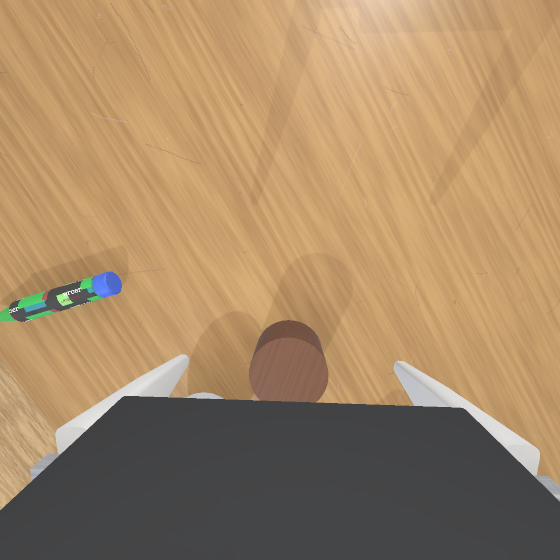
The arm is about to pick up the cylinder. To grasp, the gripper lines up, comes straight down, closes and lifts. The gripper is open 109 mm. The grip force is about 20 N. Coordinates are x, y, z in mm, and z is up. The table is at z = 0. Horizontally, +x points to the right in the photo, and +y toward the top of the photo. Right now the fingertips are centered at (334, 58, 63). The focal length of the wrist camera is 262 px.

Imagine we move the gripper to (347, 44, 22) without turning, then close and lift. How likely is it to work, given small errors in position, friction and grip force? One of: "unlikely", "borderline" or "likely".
likely
